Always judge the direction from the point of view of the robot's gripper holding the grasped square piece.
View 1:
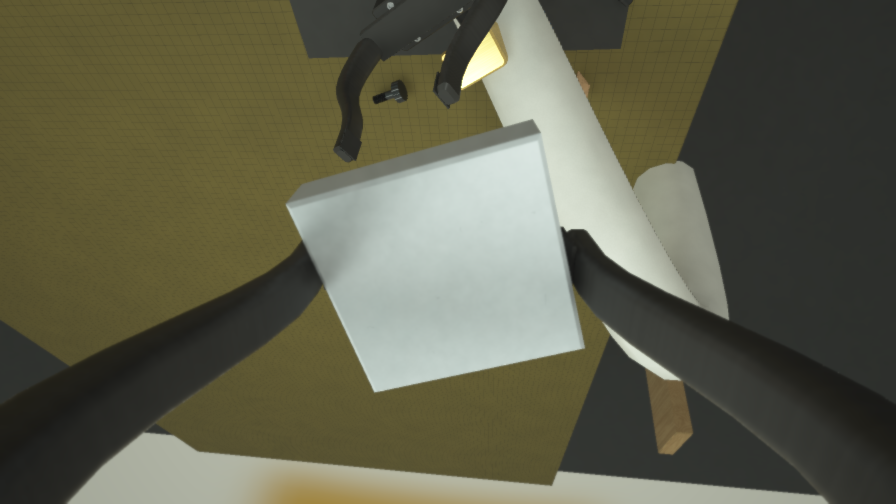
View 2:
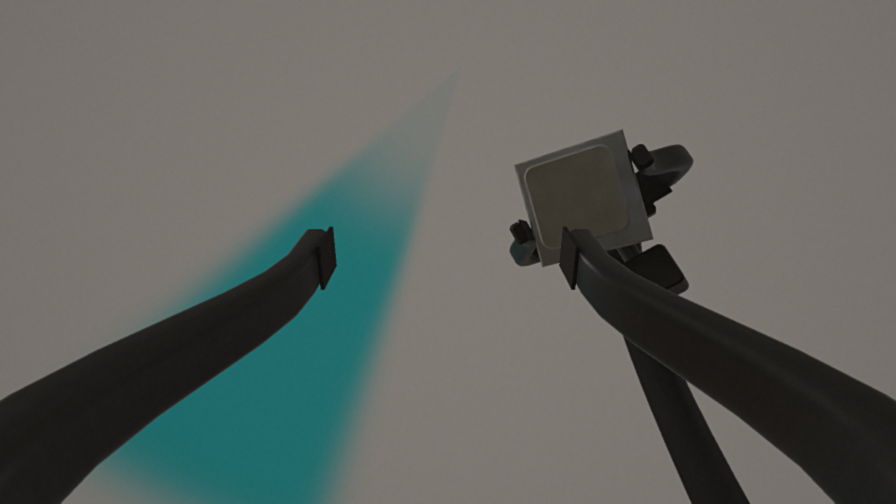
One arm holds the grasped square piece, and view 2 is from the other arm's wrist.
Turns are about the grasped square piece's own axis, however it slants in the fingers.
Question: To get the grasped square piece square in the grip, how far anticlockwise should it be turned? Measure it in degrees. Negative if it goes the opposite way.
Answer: -16
